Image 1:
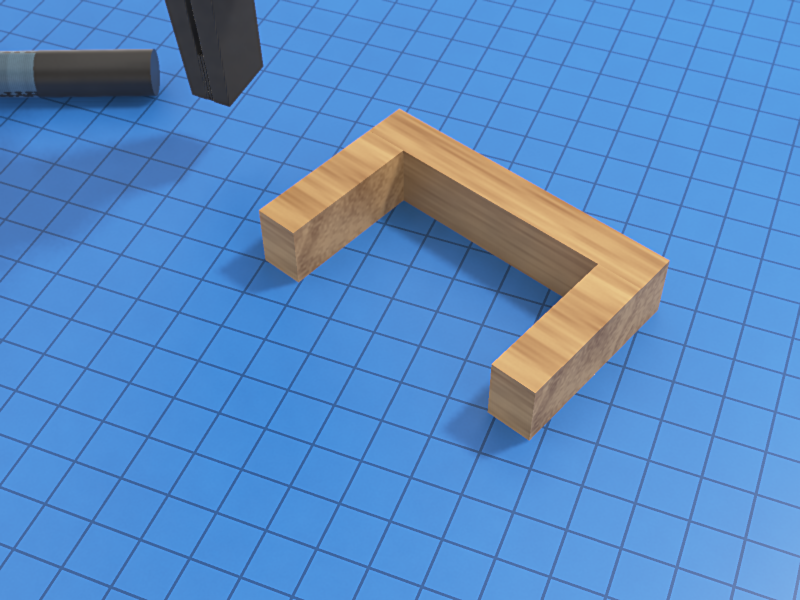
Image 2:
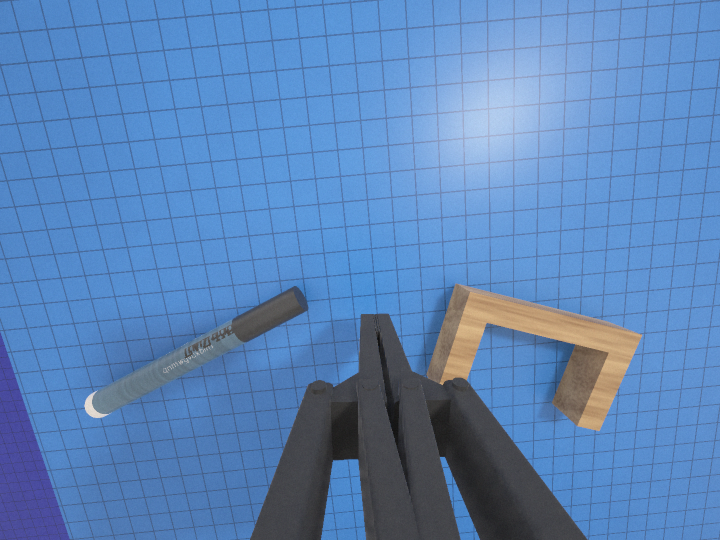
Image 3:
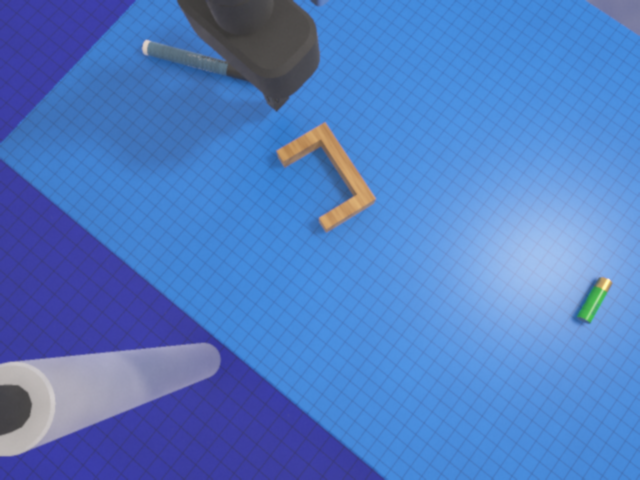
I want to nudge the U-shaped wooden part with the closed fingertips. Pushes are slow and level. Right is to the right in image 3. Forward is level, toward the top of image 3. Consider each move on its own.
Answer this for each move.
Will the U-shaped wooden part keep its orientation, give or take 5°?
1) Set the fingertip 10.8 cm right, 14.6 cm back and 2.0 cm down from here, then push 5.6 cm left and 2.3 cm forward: No
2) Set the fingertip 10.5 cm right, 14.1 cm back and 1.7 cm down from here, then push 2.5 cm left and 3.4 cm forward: Yes
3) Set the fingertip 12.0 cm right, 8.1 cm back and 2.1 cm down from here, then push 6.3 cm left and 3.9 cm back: No
